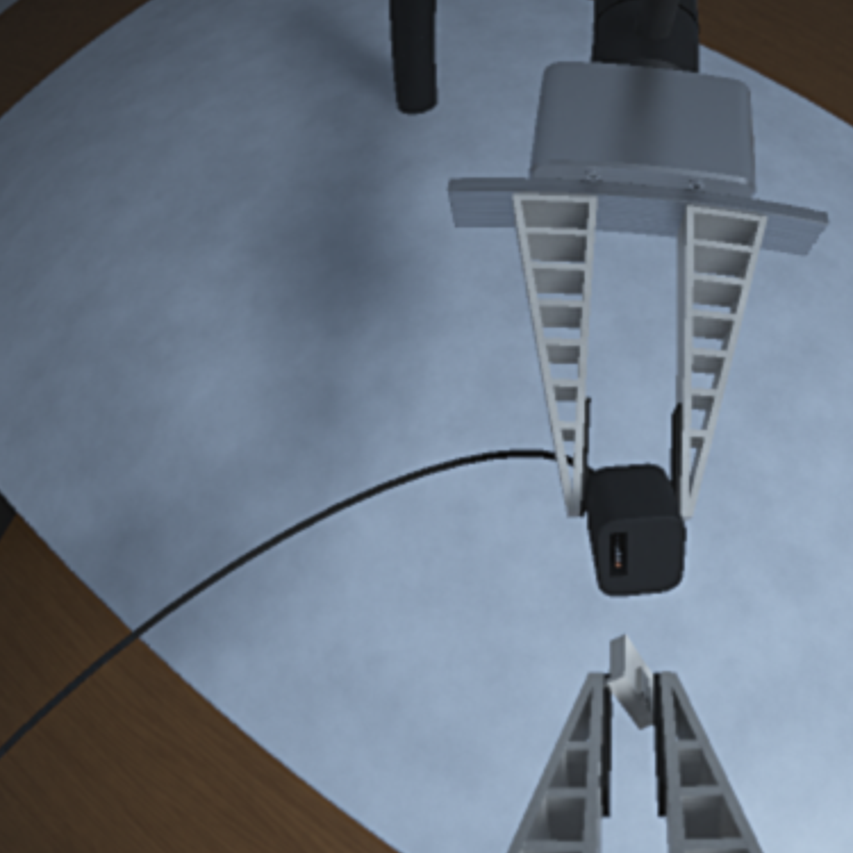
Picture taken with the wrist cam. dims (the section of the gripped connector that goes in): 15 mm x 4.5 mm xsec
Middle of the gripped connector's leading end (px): (631, 657)
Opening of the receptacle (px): (618, 554)
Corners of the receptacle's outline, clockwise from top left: (609, 533), (628, 531), (627, 575), (609, 577)
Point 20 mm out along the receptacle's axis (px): (629, 603)
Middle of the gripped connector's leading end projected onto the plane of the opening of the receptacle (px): (616, 585)

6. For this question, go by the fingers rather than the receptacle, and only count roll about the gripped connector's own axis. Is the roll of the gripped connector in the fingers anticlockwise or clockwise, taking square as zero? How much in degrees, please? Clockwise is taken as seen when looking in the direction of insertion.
28.2 degrees anticlockwise

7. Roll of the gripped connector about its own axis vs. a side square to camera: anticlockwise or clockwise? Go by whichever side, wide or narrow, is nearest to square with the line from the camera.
Anticlockwise

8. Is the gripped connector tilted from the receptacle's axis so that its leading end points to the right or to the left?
Right

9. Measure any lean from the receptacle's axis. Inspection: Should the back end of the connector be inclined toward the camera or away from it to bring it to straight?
The back end should be inclined 12.4° away from the camera.

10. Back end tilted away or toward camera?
toward

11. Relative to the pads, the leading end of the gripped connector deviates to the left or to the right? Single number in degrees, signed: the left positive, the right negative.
0.0

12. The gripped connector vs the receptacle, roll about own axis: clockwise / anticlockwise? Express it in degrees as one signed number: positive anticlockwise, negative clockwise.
28.2

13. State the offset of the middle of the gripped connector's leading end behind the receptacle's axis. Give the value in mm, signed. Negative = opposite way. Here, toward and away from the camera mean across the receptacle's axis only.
11

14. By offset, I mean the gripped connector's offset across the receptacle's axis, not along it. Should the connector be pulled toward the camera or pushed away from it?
pulled
